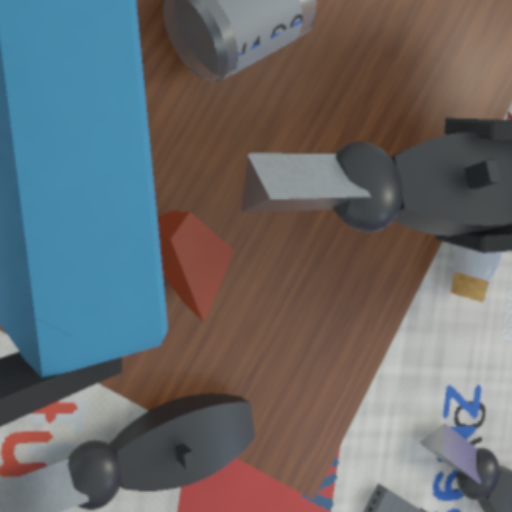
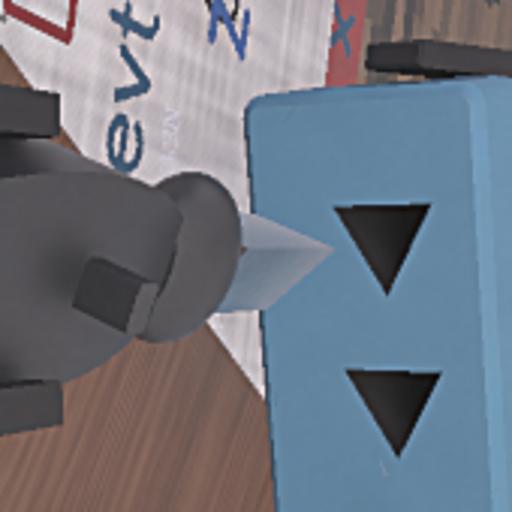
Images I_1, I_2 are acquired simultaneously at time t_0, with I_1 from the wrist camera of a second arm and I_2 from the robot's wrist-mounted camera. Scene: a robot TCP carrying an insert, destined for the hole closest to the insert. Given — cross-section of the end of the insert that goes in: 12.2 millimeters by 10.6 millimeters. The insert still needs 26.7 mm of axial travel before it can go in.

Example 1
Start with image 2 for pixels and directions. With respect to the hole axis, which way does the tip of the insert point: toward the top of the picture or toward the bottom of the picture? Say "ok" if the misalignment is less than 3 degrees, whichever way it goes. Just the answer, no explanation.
down
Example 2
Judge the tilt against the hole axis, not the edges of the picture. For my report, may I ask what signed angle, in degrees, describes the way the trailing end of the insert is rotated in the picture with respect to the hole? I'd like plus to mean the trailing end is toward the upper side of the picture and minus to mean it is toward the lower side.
+8°
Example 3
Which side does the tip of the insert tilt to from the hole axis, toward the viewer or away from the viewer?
away
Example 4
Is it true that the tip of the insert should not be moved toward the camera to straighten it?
No
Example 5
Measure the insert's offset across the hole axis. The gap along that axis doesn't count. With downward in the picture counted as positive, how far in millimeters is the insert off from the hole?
-1.6 mm
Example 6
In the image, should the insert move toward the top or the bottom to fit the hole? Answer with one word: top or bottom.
bottom
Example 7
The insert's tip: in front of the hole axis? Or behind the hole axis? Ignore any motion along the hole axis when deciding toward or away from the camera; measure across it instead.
behind
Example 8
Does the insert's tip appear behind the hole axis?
yes
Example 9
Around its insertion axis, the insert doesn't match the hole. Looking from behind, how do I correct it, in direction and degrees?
Counter-clockwise by 22°
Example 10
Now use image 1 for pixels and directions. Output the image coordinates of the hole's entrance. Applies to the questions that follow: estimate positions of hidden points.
(126, 209)
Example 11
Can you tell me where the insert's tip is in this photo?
(252, 188)
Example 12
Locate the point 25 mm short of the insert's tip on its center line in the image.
(356, 186)
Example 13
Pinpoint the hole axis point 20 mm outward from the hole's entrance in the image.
(226, 189)
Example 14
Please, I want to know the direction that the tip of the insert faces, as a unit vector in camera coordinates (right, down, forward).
[-0.89, -0.01, -0.45]
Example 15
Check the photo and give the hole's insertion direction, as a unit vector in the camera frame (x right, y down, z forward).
[-0.88, 0.15, -0.44]
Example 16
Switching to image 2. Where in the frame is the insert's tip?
(286, 257)
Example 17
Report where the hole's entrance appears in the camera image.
(383, 235)
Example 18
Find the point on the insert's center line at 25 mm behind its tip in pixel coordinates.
(185, 258)
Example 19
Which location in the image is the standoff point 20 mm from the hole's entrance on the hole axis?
(322, 258)
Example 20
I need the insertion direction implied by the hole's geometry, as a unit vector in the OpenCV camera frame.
[0.49, -0.16, 0.86]
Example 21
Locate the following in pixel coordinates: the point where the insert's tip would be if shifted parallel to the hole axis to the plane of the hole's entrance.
(371, 227)
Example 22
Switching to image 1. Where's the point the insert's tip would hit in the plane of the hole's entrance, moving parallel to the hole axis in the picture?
(123, 213)
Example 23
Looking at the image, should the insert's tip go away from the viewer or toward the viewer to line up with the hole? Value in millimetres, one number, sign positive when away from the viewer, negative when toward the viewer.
-2.0
